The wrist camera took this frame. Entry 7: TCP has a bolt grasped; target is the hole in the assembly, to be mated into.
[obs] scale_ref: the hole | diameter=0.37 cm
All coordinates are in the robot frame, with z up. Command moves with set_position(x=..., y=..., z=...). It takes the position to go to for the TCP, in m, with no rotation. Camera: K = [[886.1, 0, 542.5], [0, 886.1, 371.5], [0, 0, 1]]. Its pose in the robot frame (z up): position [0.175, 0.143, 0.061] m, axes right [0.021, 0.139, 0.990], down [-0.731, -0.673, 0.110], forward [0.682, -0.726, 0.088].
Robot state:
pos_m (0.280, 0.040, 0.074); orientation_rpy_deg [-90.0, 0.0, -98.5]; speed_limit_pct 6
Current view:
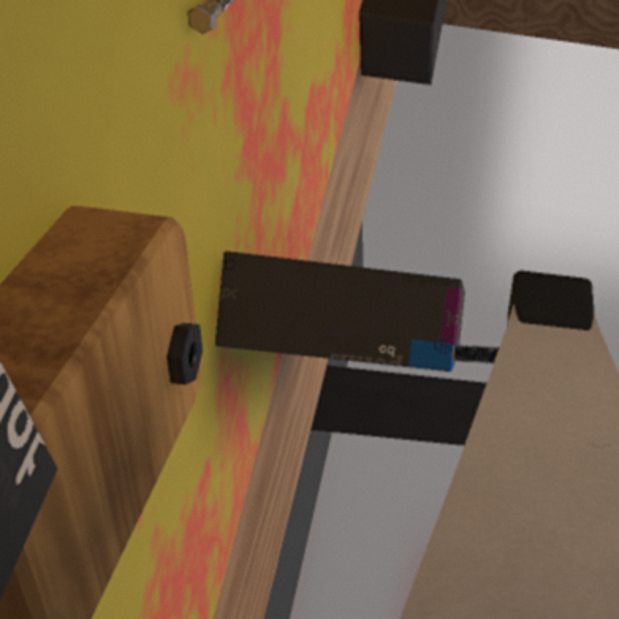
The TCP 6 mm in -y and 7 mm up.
set_position(x=0.280, y=0.034, z=0.081)
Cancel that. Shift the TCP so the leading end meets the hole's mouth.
set_position(x=0.277, y=0.036, z=0.032)
